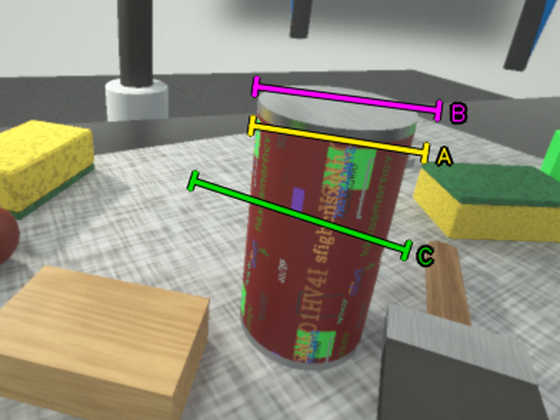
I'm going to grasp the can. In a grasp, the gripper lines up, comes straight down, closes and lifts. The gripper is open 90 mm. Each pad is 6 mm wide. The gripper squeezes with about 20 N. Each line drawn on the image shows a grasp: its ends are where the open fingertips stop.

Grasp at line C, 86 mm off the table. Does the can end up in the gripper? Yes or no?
No
